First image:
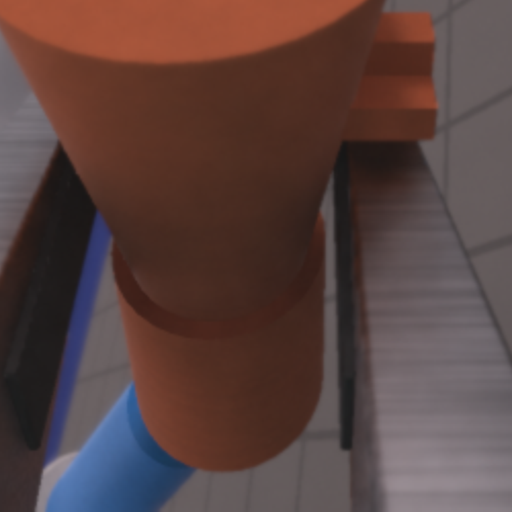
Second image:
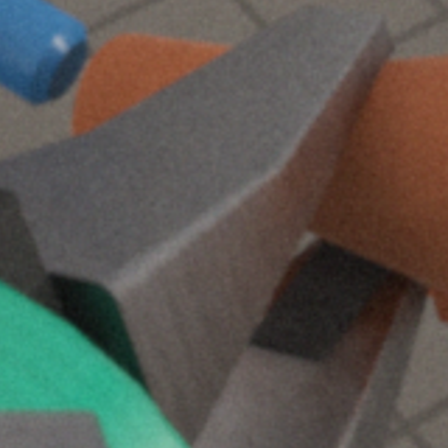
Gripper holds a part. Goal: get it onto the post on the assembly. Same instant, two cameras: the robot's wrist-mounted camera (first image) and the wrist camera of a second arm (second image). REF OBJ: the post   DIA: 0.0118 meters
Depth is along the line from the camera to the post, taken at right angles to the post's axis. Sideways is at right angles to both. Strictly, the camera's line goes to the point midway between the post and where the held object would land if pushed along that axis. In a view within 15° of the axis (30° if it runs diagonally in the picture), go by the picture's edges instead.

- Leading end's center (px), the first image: (230, 372)
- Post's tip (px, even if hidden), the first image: (182, 403)
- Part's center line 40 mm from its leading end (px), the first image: (208, 108)
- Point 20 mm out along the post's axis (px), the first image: (257, 313)
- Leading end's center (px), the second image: (121, 114)
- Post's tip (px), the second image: (68, 70)
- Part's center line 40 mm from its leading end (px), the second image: (410, 163)
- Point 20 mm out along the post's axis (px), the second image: (203, 151)
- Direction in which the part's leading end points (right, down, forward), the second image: [-0.76, -0.08, 0.65]
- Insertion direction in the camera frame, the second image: [-0.80, -0.46, 0.39]
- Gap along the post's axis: 8.2 mm
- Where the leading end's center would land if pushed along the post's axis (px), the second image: (67, 81)
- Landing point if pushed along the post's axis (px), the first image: (201, 406)

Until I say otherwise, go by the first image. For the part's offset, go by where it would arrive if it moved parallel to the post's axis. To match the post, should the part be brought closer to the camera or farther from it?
Closer

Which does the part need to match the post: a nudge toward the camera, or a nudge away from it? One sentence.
It needs a nudge toward the camera.

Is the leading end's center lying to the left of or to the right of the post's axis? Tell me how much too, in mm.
Right, 1.8 mm

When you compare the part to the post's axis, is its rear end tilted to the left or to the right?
Left

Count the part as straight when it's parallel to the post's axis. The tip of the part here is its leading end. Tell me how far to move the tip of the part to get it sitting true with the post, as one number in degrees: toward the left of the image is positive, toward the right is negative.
23°

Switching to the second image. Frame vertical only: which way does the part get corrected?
Toward the top

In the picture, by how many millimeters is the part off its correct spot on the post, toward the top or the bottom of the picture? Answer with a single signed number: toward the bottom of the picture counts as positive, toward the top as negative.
+1.3 mm
